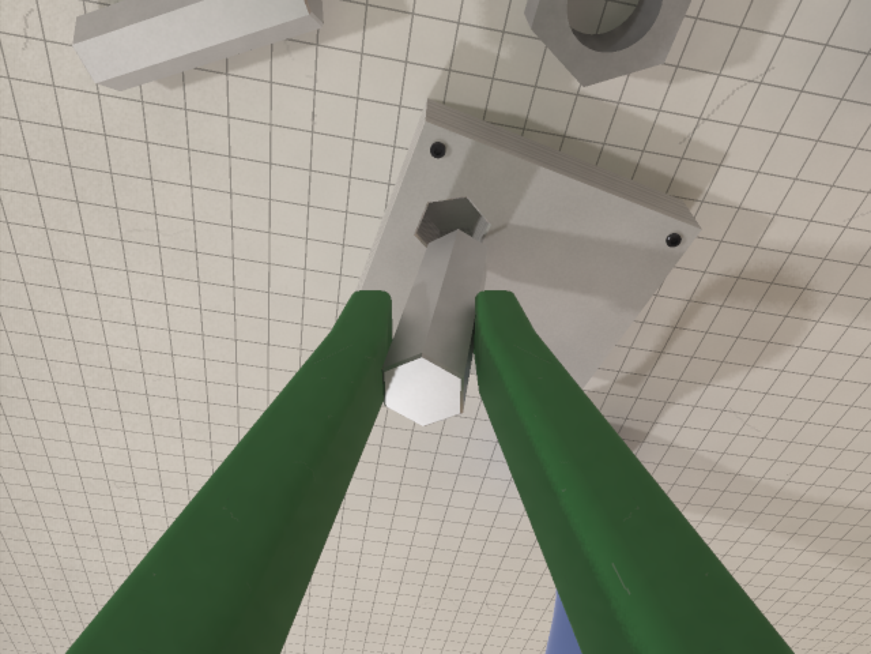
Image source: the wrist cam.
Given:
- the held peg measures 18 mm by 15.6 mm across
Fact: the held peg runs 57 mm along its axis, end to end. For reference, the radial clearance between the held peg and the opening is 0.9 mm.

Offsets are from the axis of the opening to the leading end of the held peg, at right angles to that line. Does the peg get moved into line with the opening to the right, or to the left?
left
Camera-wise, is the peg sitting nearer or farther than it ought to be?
farther
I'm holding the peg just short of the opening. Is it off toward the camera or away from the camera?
It's off away from the camera.
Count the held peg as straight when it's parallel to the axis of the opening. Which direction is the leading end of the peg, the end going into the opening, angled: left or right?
right
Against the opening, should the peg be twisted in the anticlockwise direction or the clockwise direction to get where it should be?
clockwise
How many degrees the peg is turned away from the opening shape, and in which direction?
22° counterclockwise
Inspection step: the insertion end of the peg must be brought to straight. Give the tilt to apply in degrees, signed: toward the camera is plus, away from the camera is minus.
5°
